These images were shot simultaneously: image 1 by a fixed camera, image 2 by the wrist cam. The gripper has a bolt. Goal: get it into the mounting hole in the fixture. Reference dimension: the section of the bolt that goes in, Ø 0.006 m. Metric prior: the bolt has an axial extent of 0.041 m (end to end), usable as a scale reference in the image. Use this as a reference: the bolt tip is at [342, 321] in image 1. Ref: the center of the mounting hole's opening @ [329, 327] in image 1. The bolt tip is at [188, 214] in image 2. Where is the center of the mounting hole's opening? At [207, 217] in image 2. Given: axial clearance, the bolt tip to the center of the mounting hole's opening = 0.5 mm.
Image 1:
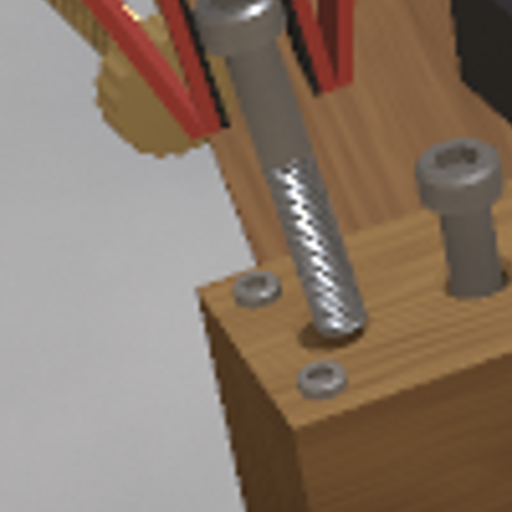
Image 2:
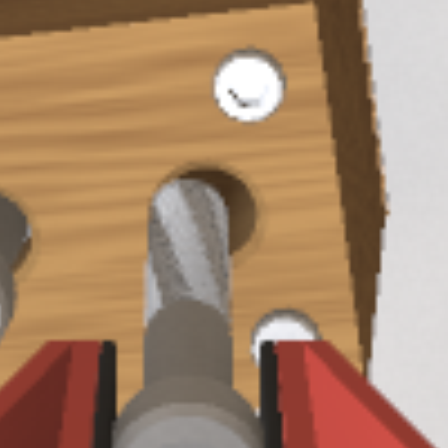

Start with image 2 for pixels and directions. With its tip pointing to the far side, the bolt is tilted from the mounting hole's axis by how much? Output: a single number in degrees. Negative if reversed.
-1
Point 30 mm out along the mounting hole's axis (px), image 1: [283, 91]
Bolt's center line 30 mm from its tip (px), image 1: [263, 87]
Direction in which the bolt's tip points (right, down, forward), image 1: [0.26, 0.79, 0.56]
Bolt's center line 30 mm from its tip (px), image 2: [188, 394]
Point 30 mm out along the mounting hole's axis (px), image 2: [158, 372]
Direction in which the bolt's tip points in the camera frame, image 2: [0.00, -0.31, 0.95]
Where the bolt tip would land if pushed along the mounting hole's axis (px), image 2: [188, 212]
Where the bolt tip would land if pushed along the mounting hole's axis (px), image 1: [342, 325]
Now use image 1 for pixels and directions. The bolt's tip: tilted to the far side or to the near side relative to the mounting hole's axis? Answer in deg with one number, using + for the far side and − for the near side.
-2
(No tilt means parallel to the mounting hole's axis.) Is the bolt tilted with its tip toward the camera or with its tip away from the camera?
It's tilted 2° with its tip toward the camera.
